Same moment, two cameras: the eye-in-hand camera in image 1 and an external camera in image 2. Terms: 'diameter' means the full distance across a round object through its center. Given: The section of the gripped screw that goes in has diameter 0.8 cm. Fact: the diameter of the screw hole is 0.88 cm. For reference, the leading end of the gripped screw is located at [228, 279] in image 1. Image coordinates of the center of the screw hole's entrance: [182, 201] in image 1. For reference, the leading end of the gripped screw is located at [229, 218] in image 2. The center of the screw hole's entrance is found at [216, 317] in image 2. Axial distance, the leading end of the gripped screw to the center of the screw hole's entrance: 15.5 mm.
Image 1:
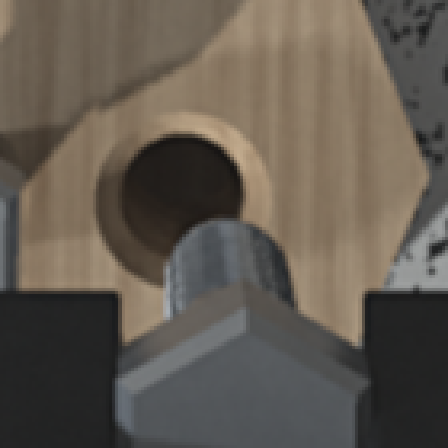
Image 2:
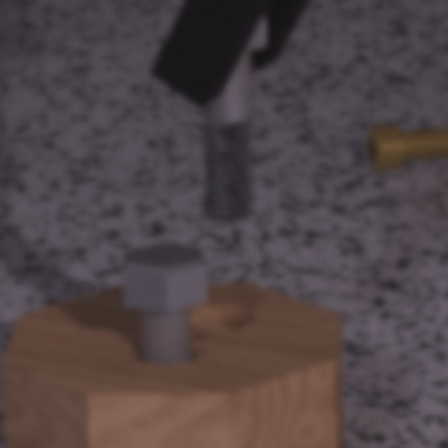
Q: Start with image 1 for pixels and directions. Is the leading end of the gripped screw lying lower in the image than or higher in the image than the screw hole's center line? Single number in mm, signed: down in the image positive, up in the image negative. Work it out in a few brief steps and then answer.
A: Tip at [228, 279], screw hole at [182, 201]
Gap along the axis ≈ 15.5 mm
Pushed straight in, it lands at [223, 223]
Its miss has a component of 21.9 px down in the image
Scale that way ≈ 14.61 px/mm
Offset = 21.9 / 14.61 = 1.5 mm
So: 1.5

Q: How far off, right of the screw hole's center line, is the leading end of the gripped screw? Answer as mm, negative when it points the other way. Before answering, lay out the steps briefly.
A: Tip at [228, 279], screw hole at [182, 201]
Gap along the axis ≈ 15.5 mm
Pushed straight in, it lands at [223, 223]
Its miss has a component of 40.5 px right
Scale that way ≈ 14.52 px/mm
Offset = 40.5 / 14.52 = 2.8 mm
So: 2.8
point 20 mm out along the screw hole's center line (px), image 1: [183, 273]
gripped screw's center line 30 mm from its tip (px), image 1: [240, 426]
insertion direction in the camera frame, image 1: [-0.03, 0.03, 1.00]
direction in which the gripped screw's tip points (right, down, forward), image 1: [-0.03, 0.03, 1.00]
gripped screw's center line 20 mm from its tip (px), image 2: [226, 95]
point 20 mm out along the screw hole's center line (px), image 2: [212, 195]
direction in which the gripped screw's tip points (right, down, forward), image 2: [0.02, 0.98, 0.19]
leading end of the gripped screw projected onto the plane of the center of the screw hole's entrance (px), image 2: [232, 312]
